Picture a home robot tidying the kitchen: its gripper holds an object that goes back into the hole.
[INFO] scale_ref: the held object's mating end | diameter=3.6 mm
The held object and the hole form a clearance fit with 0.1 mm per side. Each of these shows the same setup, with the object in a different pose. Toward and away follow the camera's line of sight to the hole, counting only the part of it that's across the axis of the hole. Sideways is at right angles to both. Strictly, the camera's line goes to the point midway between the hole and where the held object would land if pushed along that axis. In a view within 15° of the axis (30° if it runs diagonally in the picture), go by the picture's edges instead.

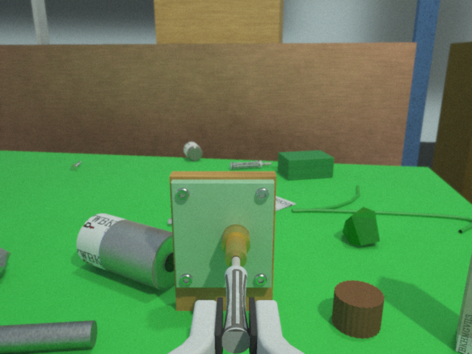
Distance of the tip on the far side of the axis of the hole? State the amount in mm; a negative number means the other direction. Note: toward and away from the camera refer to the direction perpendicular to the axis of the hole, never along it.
0.0
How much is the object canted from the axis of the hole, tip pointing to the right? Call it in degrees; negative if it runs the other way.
0
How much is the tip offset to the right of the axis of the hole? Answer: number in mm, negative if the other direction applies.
0.0

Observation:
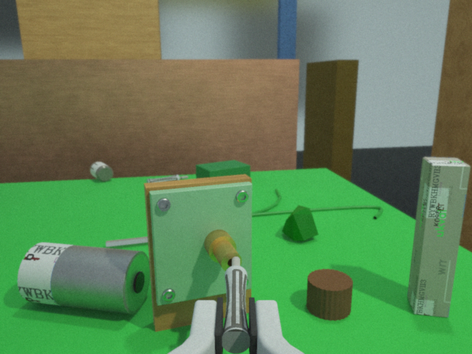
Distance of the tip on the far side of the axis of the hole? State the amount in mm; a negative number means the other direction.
-0.2
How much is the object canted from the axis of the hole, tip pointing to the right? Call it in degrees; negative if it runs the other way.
17
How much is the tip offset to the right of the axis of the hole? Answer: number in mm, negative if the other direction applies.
2.1

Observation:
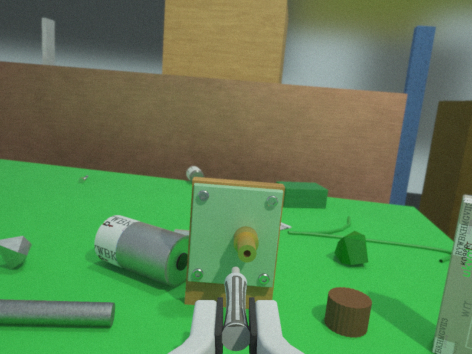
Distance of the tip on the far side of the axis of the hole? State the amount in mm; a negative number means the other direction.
-3.0
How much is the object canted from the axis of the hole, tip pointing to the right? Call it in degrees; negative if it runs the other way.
0
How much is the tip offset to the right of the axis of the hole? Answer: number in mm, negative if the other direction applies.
-5.8

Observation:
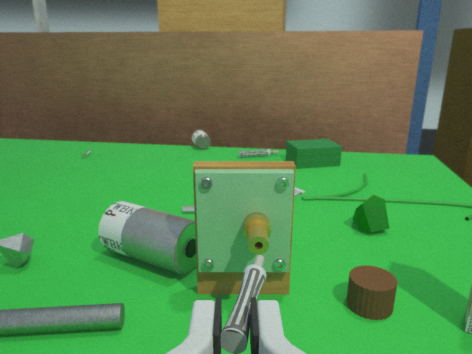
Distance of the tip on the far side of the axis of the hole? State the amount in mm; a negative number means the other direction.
0.0
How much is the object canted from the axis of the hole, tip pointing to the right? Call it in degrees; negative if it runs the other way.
13
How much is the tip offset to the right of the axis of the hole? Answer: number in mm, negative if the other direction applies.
0.0

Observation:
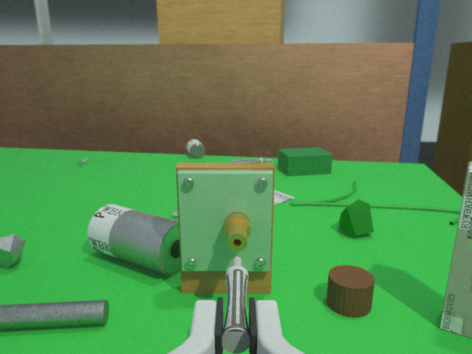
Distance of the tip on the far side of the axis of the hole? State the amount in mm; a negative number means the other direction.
0.0
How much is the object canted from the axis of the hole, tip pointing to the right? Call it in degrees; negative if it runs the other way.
0
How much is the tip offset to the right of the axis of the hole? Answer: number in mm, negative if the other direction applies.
0.0

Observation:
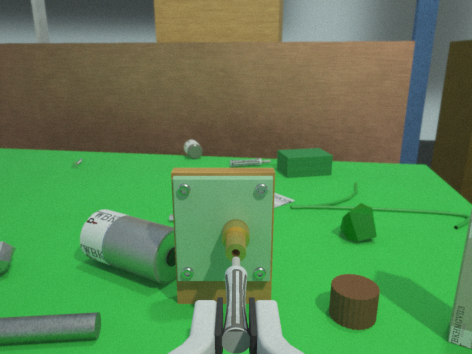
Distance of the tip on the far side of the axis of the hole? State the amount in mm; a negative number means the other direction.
0.0
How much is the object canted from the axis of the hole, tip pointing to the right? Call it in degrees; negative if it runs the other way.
0
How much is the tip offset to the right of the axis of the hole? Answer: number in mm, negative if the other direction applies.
0.1

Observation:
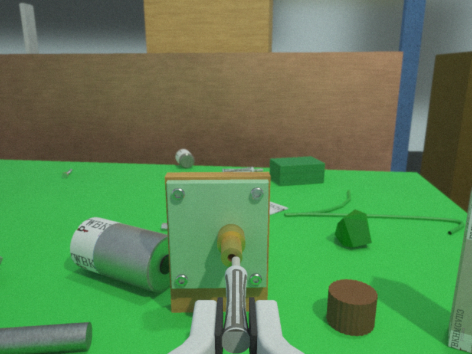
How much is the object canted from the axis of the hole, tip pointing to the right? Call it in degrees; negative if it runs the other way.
2
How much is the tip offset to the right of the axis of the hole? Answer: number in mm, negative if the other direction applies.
1.8

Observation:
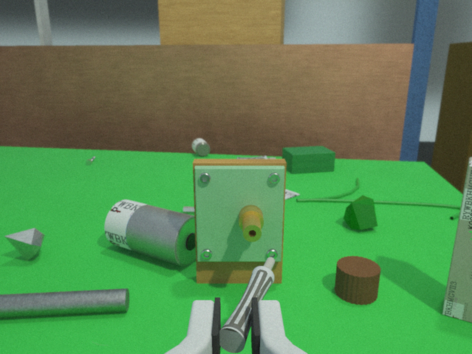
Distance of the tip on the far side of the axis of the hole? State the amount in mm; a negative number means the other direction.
-0.7
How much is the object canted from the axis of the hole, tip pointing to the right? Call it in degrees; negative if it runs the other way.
19
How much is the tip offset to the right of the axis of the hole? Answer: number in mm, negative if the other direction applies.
6.8
